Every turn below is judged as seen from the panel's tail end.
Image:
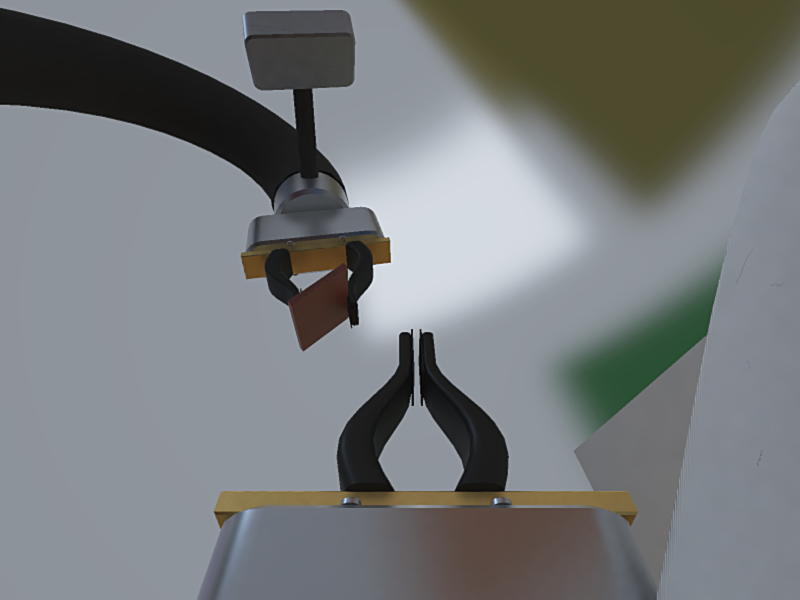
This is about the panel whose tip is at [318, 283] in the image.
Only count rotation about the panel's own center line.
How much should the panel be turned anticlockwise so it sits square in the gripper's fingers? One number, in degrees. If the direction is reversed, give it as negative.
32
